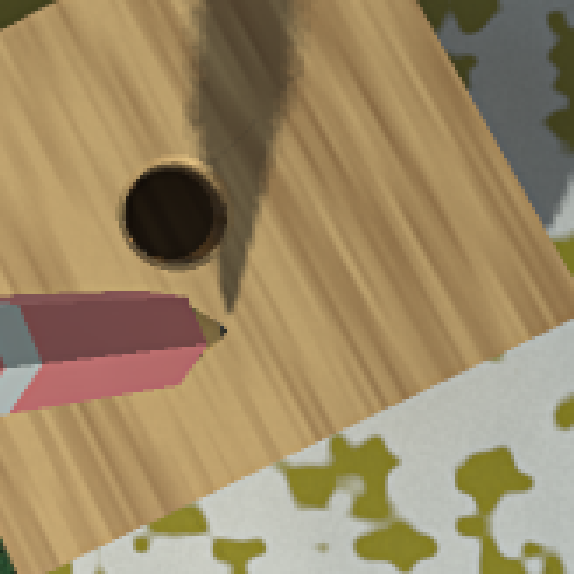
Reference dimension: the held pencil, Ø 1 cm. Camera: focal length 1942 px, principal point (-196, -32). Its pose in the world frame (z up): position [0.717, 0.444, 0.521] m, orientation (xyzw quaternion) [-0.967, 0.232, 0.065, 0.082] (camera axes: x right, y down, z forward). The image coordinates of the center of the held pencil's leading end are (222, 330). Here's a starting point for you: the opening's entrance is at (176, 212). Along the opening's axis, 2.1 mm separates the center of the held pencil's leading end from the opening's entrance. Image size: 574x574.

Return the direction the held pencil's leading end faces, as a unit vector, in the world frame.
[0.30, -0.17, -0.94]
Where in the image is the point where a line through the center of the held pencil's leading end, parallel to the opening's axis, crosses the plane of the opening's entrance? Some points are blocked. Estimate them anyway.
(221, 329)
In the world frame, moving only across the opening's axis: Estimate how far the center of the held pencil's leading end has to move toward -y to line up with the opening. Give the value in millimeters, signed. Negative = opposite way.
-13
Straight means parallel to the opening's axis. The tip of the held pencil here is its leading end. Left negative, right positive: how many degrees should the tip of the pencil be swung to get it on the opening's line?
-20°
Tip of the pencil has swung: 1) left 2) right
2
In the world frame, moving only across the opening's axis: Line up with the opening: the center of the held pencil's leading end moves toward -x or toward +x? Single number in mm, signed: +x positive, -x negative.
2
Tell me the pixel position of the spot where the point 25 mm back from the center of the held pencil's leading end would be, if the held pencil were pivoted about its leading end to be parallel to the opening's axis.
(234, 344)
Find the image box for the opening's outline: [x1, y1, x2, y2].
[124, 161, 228, 264]
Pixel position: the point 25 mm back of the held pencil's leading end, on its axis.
(143, 338)
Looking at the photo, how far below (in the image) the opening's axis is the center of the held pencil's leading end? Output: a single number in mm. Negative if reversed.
13
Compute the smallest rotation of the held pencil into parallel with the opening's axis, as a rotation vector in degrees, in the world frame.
[10, 18, 0]
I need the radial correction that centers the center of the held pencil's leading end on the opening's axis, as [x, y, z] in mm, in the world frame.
[1.5, 13.3, 0.0]
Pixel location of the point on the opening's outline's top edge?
(174, 161)
